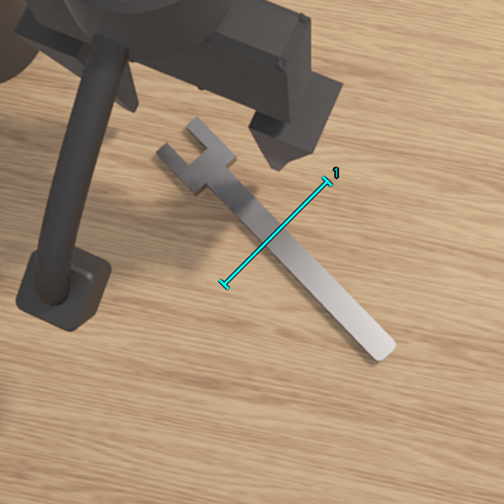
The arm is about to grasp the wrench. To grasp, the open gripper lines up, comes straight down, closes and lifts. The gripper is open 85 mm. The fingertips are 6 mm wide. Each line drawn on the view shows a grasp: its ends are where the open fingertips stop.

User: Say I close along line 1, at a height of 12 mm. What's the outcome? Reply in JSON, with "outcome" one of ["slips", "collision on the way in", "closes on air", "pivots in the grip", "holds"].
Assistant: {"outcome": "closes on air"}
